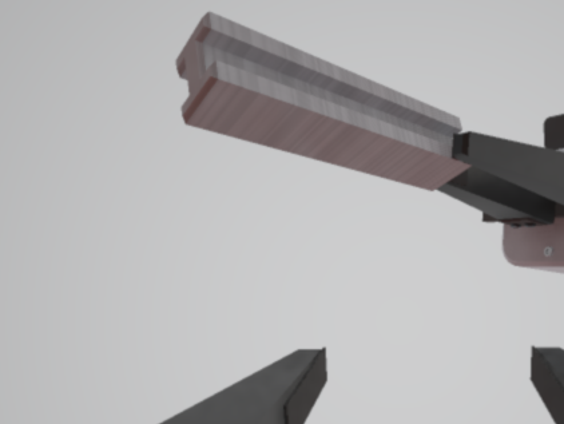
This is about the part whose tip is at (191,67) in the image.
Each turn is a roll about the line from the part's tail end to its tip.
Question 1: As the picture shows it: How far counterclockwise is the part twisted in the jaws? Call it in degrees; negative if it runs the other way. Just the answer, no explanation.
22
